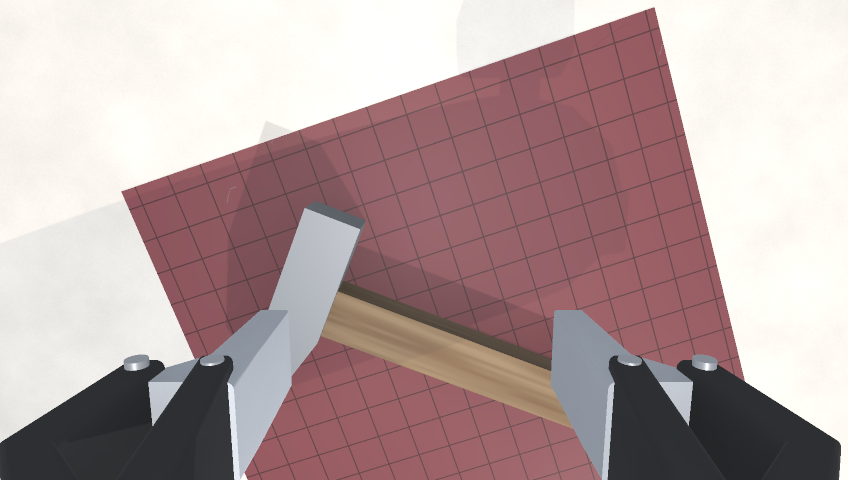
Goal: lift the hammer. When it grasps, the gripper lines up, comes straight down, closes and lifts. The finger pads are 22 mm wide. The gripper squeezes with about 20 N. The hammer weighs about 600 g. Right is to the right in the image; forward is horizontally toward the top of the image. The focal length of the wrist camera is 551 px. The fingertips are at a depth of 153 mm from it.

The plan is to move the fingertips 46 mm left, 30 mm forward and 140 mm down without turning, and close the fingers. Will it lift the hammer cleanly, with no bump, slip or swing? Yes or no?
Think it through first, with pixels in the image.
Open fingertips: (262, 191) and (403, 191)
Their height above the table: 7 mm
Way in: clear.
The fingers overlap it by 22 mm from their tips.
They meet a corner or a slope.
That's too steep for friction to hold.
Answer: No

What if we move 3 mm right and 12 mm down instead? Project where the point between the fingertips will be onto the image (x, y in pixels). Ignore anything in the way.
(430, 333)

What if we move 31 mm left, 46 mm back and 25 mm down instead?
(328, 449)
